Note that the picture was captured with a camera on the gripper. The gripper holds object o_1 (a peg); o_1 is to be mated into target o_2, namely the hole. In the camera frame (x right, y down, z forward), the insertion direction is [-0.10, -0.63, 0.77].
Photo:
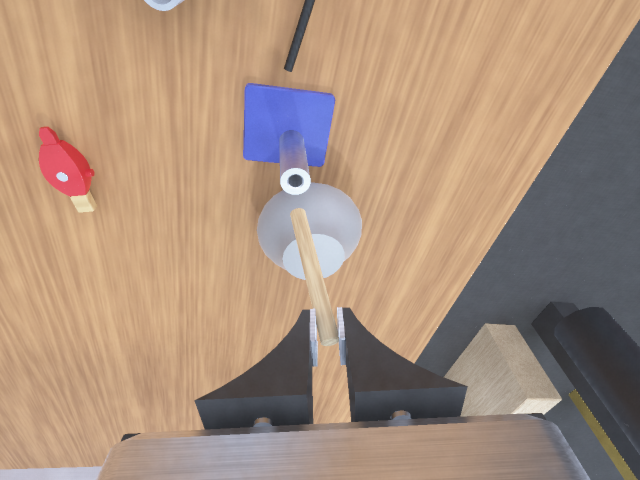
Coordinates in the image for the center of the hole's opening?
[295, 181]
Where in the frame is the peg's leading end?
[297, 212]
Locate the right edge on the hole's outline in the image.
[302, 181]
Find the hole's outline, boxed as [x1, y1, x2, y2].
[288, 175, 302, 187]
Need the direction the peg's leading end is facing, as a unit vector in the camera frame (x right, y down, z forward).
[-0.22, -0.78, 0.58]
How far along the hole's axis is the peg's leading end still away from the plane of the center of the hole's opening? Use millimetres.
26.7 mm
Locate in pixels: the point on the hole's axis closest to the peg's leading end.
[298, 210]
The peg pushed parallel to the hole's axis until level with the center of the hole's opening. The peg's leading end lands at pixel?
[294, 184]
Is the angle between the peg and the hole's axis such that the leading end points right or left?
left
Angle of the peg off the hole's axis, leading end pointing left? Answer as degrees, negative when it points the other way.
+7
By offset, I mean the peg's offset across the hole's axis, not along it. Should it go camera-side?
Yes.
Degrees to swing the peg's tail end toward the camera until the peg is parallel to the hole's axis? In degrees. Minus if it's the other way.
+14
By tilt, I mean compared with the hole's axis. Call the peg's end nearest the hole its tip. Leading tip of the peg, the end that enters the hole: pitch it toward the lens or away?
Away
